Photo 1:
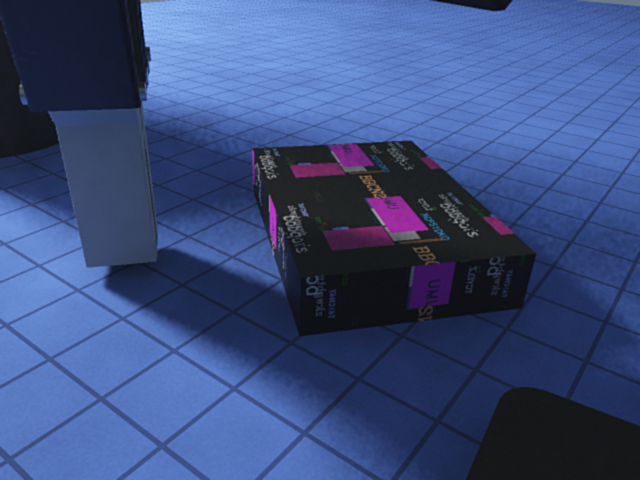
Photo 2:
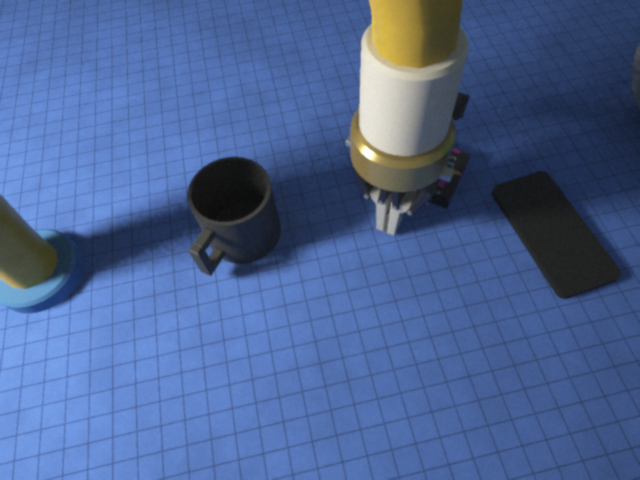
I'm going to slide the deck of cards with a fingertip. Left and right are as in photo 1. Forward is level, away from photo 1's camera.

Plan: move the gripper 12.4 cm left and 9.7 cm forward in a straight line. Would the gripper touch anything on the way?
Yes.
